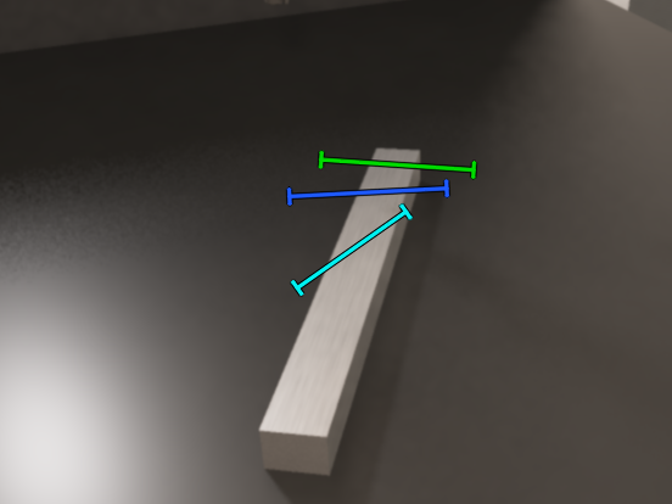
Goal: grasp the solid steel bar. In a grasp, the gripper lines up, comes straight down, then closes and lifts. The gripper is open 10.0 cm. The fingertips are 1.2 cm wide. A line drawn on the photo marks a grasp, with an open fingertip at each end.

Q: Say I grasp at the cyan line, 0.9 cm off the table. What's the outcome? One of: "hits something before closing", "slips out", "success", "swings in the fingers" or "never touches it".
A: hits something before closing
